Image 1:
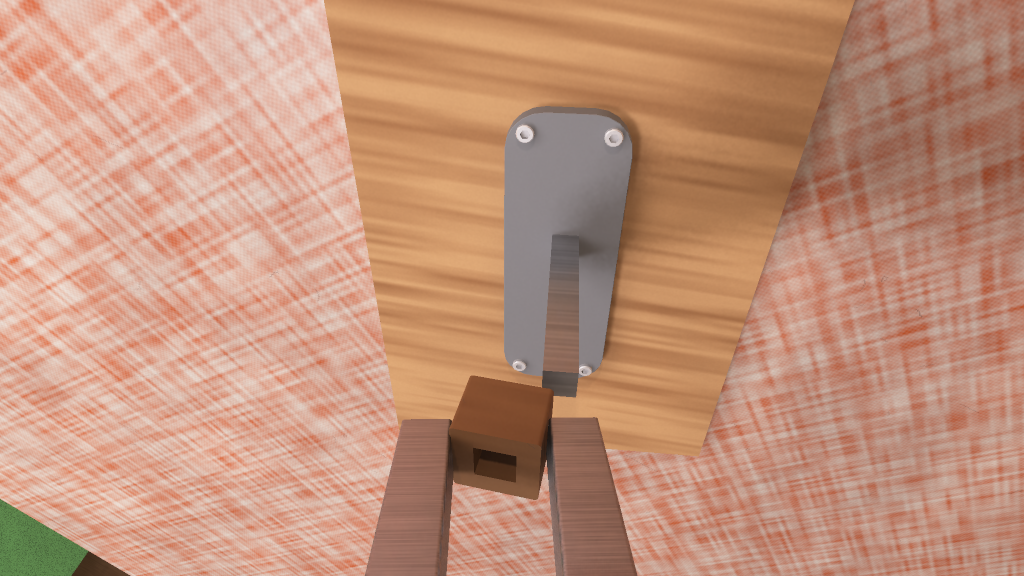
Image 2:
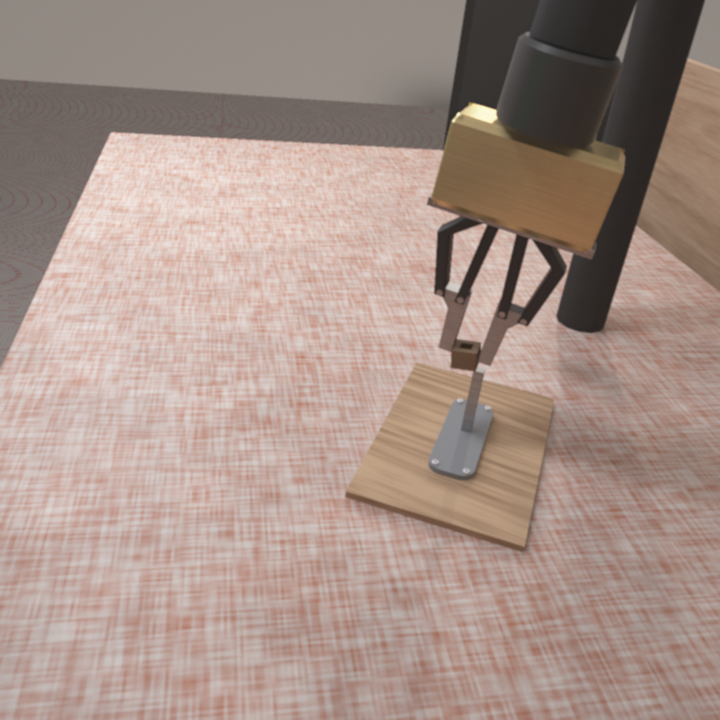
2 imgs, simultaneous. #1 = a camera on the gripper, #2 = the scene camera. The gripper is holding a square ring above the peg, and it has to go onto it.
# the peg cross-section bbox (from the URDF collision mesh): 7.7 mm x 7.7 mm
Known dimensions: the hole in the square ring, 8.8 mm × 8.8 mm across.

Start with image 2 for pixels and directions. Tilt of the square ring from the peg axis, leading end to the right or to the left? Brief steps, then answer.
Leading end at x=465, y=364
10 mm back along its center line: x=466, y=351
If it were straight, that would be at x=467, y=352
The difference has a component of 1.8 px to the left
At about 1.41 px/mm, that's 1.8 / 1.41 = 1.3 mm
Its tail end leans asin(1.3 / 10) = 7° that way, so its leading end points to the right
So: right
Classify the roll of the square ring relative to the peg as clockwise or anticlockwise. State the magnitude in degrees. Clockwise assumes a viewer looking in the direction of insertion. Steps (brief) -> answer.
Across its leading end, its midline runs from x=453, y=362 to x=478, y=365
Matched to the peg, that would run from x=453, y=362 to x=478, y=365
So it's rolled about 0°
So: 0°
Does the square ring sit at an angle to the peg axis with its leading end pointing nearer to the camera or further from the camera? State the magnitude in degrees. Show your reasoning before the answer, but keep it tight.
If it were straight, the square ring would be seen about 59° from end-on
It's seen about 61° from end-on
Its tail end leans 61 - 59 = 2° further from the camera, so its leading end points nearer to the camera
So: nearer, 2°
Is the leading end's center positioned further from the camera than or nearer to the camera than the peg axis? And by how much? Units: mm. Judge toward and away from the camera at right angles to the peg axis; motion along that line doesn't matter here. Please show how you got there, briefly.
Image 2: leading end at x=465, y=364, peg at x=479, y=369
Image 1: leading end at x=511, y=409, peg at x=559, y=384
Let g be the gap along the axis, d the offset away from image 2's camera, and s the offset to the right in image 2
s ≈ -10.6 mm
In image 2 it looks 1.4 mm out along the axis: 0.86 g + 0.51 d + 0.01 s = 1.4
In image 1 it looks 6.1 mm out along the axis: 0.73 g - 0.68 d - 0.04 s = 6.1
Solving: g = 4.1 mm, d = -4.0 mm
So: nearer, 4.0 mm
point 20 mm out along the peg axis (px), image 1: x=556, y=461
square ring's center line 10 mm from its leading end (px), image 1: x=500, y=446
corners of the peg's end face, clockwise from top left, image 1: x=542, y=370, x=578, y=373, x=576, y=397, x=541, y=394
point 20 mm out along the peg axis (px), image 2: x=484, y=345
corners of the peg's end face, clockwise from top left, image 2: x=475, y=365, x=485, y=367, x=483, y=373, x=473, y=370
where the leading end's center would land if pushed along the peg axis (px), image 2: x=464, y=368
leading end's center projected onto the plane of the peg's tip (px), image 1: x=512, y=395
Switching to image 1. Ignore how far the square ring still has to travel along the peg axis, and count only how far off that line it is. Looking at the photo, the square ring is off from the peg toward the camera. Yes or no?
No
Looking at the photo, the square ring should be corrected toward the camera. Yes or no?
Yes
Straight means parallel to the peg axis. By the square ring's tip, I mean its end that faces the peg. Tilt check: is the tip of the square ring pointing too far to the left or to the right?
right
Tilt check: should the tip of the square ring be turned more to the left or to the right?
left
